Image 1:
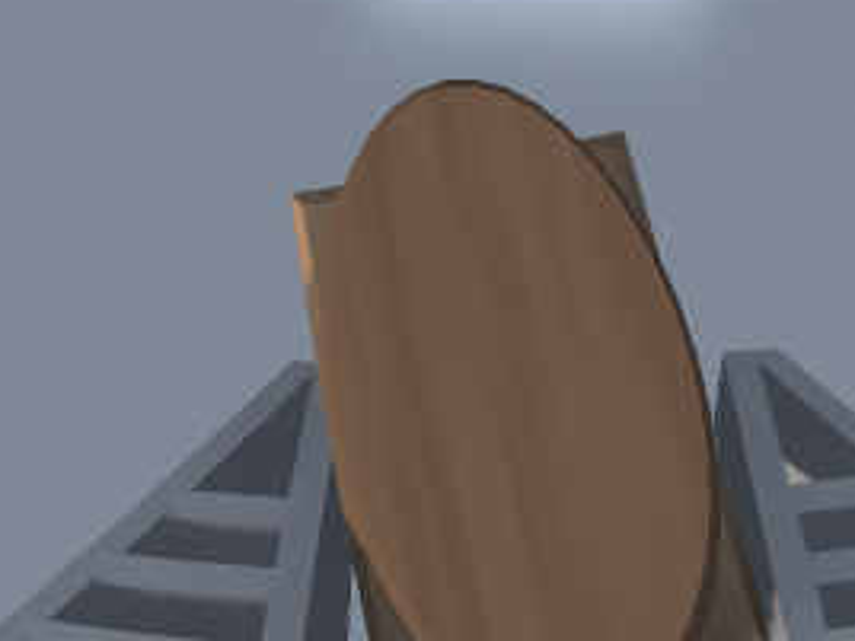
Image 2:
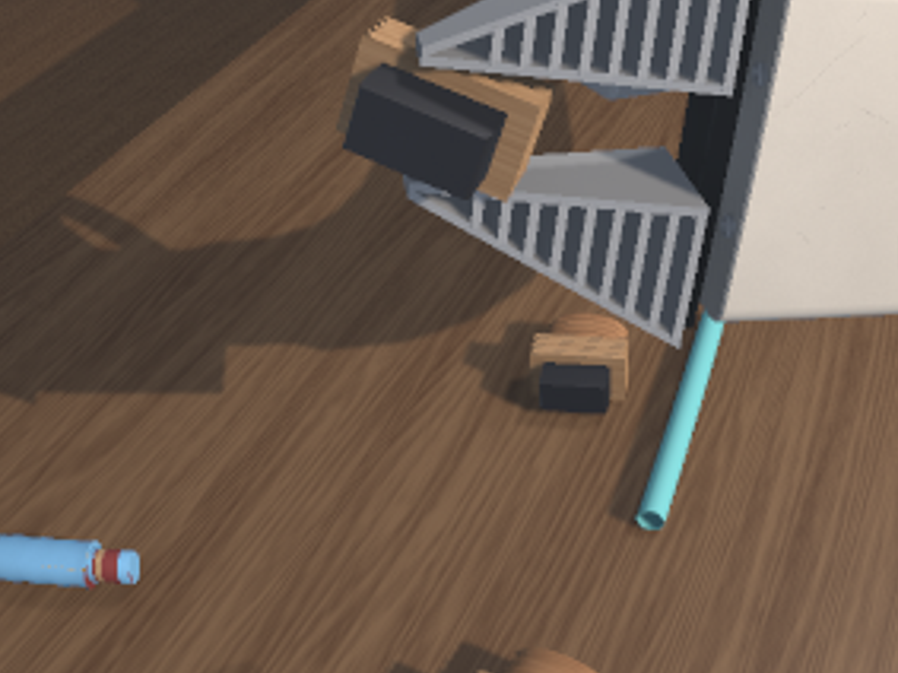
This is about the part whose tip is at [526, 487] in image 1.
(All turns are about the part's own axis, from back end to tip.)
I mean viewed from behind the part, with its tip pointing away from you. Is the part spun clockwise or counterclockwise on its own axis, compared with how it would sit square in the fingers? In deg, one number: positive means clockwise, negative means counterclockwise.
-11
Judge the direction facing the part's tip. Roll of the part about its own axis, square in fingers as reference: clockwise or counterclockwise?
Clockwise
